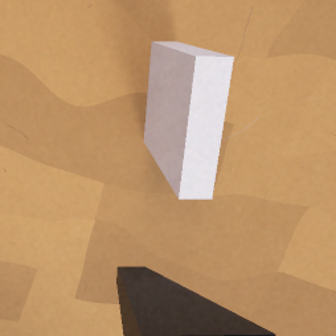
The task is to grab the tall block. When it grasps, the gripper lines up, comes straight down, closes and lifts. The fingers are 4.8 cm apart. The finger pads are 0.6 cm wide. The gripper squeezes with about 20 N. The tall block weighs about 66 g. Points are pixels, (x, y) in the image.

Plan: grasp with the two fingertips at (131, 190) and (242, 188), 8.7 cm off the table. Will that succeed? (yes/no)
yes
